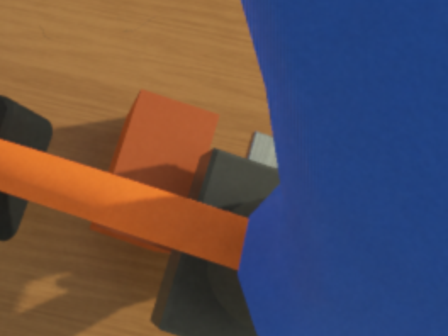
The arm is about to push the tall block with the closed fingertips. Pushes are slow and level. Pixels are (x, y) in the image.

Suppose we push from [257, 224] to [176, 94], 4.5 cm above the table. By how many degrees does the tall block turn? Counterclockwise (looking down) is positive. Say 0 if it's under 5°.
35

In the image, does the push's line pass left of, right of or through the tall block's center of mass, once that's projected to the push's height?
Right of it

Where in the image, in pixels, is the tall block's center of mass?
[148, 177]

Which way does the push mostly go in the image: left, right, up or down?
up
